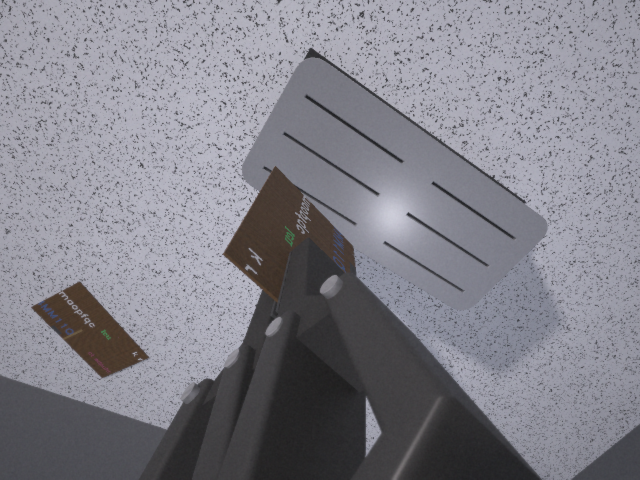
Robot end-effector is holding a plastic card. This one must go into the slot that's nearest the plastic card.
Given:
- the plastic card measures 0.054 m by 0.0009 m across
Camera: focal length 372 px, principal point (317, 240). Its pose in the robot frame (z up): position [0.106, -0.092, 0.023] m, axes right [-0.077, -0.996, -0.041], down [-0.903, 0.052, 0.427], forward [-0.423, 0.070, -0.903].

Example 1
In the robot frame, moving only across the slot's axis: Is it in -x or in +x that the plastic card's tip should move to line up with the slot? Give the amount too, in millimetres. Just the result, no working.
+x, 1.8 mm
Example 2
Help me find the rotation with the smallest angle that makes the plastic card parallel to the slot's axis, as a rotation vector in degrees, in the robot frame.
[0, 0, 0]
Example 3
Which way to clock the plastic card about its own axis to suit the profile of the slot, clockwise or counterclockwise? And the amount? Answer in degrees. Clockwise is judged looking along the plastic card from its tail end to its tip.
Counterclockwise, 15°
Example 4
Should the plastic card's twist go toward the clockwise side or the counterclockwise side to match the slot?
counterclockwise
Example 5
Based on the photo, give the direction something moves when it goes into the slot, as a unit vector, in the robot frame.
[0.00, 0.00, -1.00]
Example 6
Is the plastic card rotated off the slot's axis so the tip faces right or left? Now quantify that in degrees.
0°
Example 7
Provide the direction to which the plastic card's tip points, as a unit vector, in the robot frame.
[0.00, 0.00, -1.00]
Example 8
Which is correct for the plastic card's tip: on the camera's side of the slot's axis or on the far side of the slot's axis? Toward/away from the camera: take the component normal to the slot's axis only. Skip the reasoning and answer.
Far side
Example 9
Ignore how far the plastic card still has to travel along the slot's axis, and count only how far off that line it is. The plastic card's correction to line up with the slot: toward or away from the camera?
Toward
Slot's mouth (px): (311, 197)
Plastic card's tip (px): (315, 208)
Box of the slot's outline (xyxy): [264, 167, 355, 225]
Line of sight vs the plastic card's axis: 20°
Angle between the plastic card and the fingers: 0°
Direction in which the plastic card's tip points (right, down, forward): [0.04, -0.43, 0.90]
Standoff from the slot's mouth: 11.3 mm
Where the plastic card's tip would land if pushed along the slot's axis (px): (316, 200)
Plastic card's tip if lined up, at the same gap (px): (309, 204)
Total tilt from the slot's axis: 0°
